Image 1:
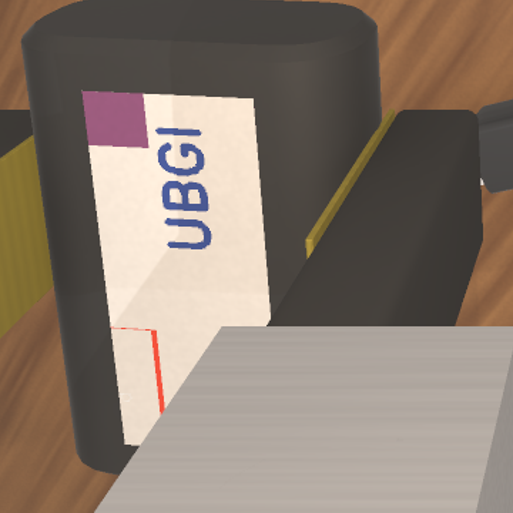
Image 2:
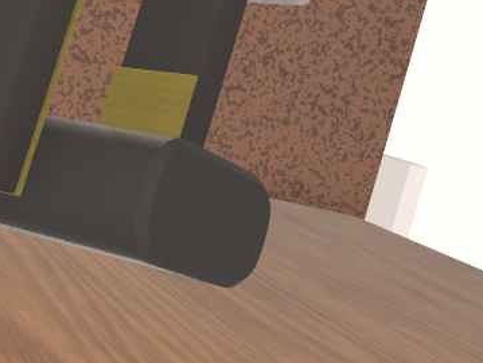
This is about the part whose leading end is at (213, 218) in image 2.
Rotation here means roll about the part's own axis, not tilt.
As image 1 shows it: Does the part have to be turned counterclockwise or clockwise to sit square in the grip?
counterclockwise
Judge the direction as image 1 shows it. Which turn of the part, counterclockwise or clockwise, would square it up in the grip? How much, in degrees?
counterclockwise, 4 degrees
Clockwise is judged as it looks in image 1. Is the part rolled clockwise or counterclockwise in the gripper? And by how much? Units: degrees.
clockwise, 4 degrees
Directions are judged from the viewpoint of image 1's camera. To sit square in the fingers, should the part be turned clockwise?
no
